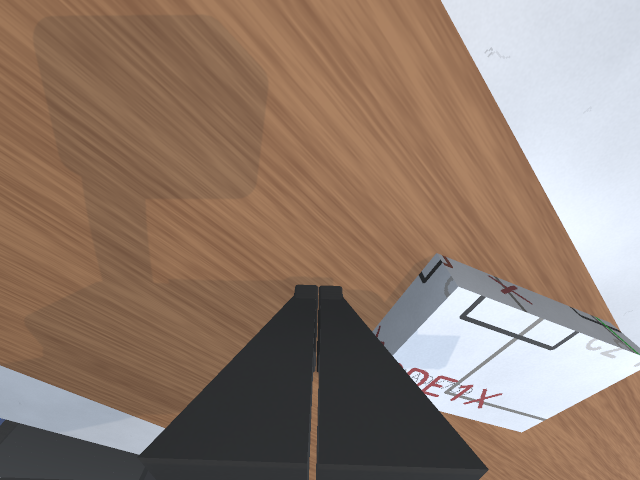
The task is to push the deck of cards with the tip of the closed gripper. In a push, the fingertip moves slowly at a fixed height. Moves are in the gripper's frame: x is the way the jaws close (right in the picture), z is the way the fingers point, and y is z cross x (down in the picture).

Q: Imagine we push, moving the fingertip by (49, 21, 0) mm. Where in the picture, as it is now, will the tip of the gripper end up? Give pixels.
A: (435, 335)

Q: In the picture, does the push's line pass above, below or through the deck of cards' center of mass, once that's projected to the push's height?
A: Through it

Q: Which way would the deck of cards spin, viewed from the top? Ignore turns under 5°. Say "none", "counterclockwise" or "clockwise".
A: none

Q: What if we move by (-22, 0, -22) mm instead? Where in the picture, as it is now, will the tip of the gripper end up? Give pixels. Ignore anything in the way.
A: (242, 344)
